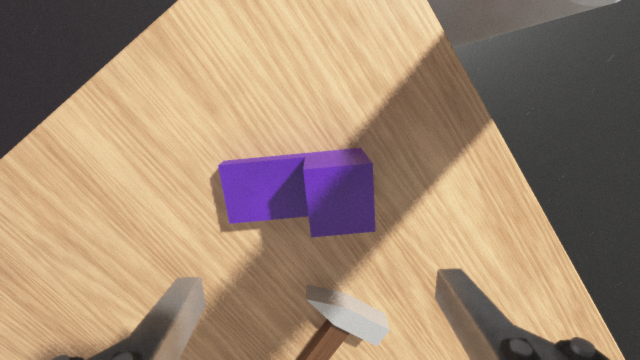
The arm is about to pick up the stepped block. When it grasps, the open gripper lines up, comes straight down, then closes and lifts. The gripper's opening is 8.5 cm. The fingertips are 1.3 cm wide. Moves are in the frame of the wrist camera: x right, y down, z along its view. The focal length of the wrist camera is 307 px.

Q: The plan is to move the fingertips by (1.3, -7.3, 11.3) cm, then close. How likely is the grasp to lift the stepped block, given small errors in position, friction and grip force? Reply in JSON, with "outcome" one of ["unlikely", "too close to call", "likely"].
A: {"outcome": "unlikely"}

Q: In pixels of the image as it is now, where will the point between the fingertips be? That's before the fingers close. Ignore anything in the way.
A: (338, 135)

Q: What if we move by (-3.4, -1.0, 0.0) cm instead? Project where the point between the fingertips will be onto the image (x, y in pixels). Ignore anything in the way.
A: (227, 261)

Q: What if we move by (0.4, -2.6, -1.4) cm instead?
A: (332, 221)
